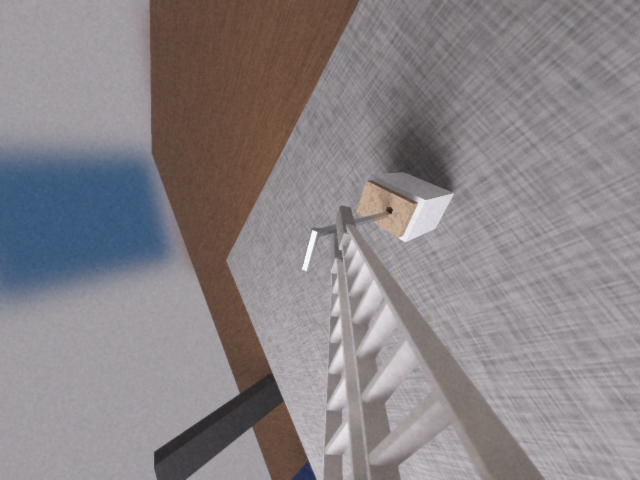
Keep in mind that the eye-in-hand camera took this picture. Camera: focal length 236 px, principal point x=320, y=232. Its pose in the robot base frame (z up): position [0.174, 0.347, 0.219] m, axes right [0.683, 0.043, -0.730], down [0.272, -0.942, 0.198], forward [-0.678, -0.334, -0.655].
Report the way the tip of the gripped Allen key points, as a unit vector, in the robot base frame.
[0.00, 0.00, -1.00]
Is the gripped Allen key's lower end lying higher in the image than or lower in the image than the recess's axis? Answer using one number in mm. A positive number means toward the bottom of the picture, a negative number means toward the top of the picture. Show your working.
Tip at x=386, y=214, recess at x=389, y=210
Gap along the axis ≈ 2.0 mm
Pushed straight in, it lands at x=387, y=213
Its miss has a component of 3.4 px toward the bottom of the picture
Scale that way ≈ 1.33 px/mm
Offset = 3.4 / 1.33 = 2.6 mm
Answer: 2.6
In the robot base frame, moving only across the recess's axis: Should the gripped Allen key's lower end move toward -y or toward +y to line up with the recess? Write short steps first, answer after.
Move toward the bottom of the picture ≈ -2.6 mm, along [0.43, -0.90, 0.00]
Move further from the camera ≈ -2.1 mm, along [-0.90, -0.43, 0.00]
y: -2.6 × -0.9 + -2.1 × -0.43 = 3.2 mm
Answer: +y
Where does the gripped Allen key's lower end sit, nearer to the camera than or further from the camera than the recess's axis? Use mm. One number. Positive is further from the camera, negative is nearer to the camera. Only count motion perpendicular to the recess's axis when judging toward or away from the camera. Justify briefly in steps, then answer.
Tip at x=386, y=214, recess at x=389, y=210
Gap along the axis ≈ 2.0 mm
Pushed straight in, it lands at x=387, y=213
Its miss has a component of 2.4 px further from the camera
Scale that way ≈ 1.17 px/mm
Offset = 2.4 / 1.17 = 2.1 mm
Answer: 2.1
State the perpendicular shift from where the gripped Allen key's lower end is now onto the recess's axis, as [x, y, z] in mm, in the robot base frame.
[0.8, 3.2, 0.0]
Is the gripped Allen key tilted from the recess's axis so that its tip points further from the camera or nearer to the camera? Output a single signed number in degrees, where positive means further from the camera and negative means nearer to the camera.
0
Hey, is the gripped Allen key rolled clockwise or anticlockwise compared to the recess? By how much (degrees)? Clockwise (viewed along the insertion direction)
Unclear from this view: somewhere between 33° clockwise and 5° anticlockwise. A closer look or another angle would help.
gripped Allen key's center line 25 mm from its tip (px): x=366, y=219
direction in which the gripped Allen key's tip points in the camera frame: [0.73, -0.20, 0.65]
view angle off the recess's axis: 32°
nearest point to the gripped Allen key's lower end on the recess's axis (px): x=387, y=210
